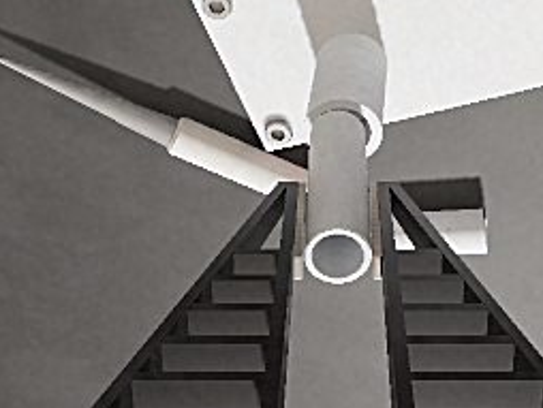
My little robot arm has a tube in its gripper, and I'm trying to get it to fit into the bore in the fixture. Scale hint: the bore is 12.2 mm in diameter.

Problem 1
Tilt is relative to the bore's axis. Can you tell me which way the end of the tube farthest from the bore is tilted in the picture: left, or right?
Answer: Right

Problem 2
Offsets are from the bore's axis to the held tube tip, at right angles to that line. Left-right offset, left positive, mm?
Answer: 0.9 mm

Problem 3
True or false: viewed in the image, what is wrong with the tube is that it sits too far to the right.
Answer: False

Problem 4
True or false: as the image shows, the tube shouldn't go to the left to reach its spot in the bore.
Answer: True

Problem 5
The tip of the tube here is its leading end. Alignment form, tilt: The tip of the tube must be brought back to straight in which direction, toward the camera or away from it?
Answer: The tip must be brought back 10° toward the camera.

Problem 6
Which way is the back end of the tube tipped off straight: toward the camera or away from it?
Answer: The back end is tipped toward the camera.

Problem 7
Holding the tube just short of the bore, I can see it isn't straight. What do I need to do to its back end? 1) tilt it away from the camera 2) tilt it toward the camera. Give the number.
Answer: 1
